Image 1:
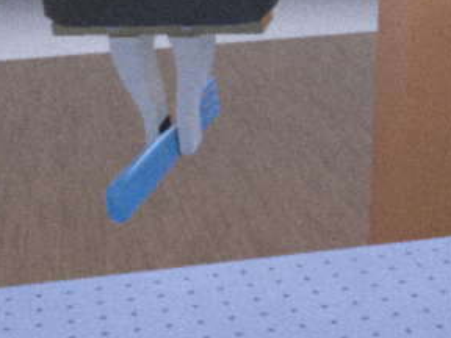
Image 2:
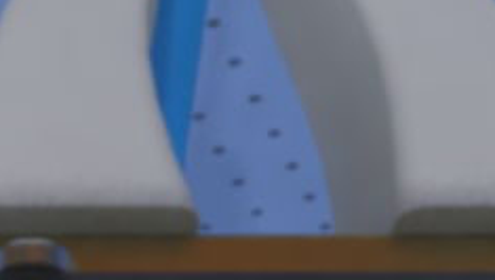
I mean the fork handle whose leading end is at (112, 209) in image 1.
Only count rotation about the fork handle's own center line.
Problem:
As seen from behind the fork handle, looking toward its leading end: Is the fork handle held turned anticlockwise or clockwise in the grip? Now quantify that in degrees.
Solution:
Clockwise, 7 degrees

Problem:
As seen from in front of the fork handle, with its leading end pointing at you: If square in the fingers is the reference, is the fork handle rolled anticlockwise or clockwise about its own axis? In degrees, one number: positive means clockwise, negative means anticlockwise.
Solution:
-7

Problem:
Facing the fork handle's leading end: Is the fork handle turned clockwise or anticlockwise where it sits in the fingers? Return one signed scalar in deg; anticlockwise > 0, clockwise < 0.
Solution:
7

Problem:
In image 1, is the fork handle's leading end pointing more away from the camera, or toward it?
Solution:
Toward

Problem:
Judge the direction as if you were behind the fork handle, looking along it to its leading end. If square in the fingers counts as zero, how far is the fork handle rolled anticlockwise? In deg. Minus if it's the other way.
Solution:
-7
